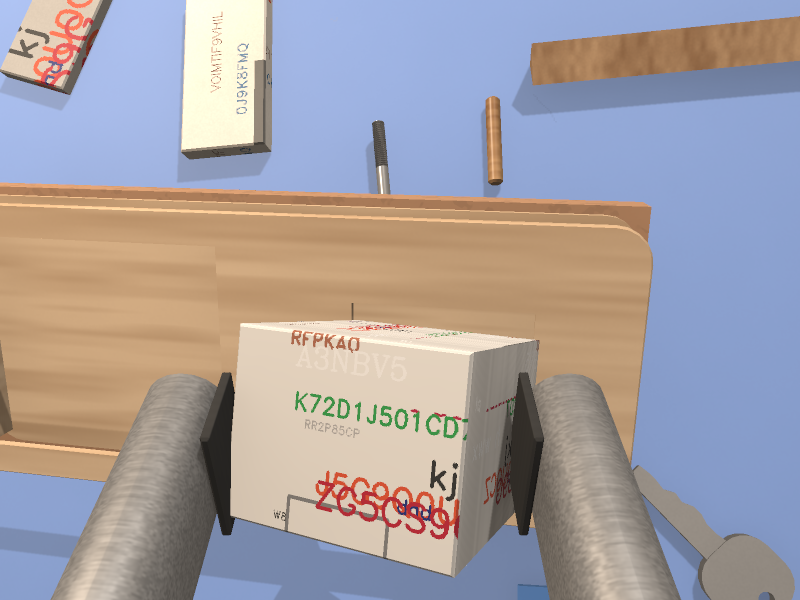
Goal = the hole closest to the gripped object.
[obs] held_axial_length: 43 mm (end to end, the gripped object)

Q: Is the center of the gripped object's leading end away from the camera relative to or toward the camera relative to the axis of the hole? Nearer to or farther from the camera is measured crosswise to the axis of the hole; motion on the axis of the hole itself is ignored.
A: toward
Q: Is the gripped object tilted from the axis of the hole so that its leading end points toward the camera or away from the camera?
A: away
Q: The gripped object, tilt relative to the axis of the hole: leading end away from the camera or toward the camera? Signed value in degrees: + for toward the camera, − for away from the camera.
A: -10
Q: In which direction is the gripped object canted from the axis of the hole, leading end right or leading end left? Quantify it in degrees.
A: 18 deg right
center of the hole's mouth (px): (439, 377)
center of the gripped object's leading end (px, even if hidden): (437, 405)
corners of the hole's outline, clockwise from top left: (351, 302), (535, 313), (526, 451), (351, 436)
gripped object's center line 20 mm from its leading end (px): (399, 419)
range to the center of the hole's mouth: 16.2 cm
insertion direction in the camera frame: [0.17, -0.24, 0.96]
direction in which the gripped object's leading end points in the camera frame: [0.41, 0.01, 0.91]
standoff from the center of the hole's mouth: 17.9 mm
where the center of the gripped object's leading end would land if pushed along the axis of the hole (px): (446, 375)
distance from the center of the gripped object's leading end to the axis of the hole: 1.7 mm
